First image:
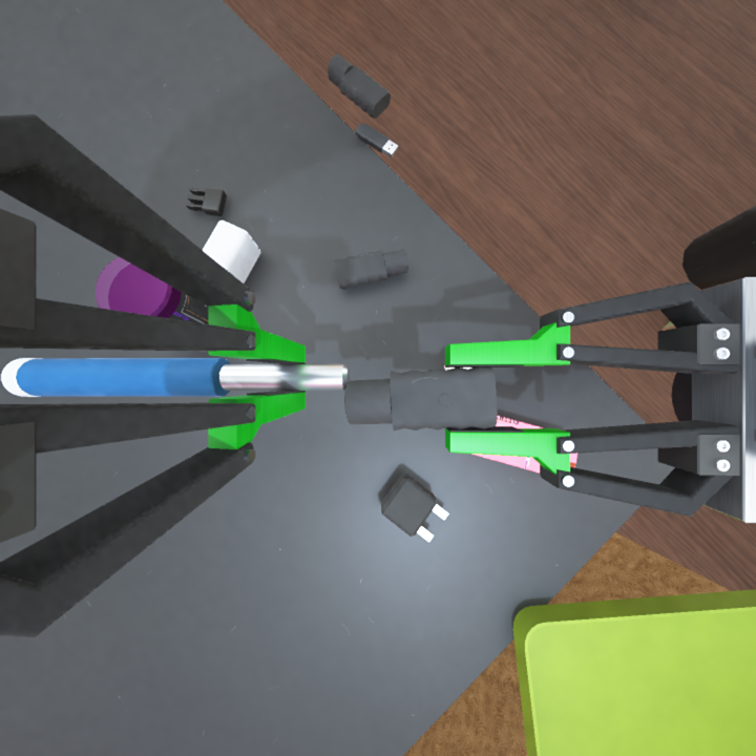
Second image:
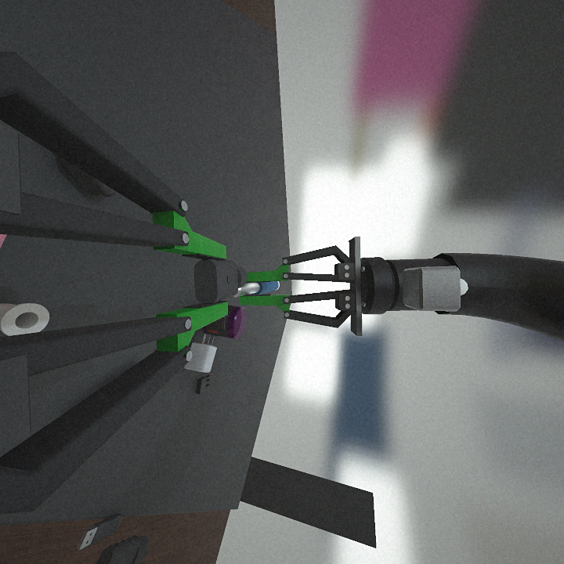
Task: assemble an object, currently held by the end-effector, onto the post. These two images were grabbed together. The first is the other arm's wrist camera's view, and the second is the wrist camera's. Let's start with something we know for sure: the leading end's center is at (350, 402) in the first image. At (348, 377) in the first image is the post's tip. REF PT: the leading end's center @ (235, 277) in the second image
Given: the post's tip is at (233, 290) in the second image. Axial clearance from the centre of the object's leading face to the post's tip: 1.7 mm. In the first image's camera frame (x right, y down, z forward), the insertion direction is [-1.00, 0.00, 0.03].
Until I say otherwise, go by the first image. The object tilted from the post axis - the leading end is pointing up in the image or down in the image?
Down

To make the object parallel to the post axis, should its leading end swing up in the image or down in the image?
Up

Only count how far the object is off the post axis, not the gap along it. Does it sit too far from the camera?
No.

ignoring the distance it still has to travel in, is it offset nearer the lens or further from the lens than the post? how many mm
nearer the lens, 3 mm

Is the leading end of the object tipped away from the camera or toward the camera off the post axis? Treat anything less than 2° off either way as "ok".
Away
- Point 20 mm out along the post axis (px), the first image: (387, 377)
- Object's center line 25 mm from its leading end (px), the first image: (401, 400)
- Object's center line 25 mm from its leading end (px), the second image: (227, 278)
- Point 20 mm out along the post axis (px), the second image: (223, 291)
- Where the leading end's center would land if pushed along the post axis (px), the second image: (236, 277)
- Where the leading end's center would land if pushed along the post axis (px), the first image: (347, 402)

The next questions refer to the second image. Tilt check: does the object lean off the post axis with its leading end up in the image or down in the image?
Up

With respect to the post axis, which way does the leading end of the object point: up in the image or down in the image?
Up
